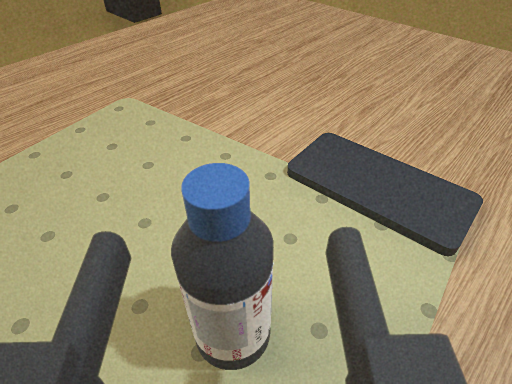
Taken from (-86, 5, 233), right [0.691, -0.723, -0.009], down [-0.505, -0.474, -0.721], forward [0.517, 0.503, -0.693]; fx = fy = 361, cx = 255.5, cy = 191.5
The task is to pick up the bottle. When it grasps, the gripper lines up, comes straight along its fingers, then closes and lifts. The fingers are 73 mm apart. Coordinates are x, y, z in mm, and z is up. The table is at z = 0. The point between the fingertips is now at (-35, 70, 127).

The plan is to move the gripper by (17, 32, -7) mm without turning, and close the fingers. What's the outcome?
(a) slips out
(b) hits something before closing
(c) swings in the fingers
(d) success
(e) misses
d
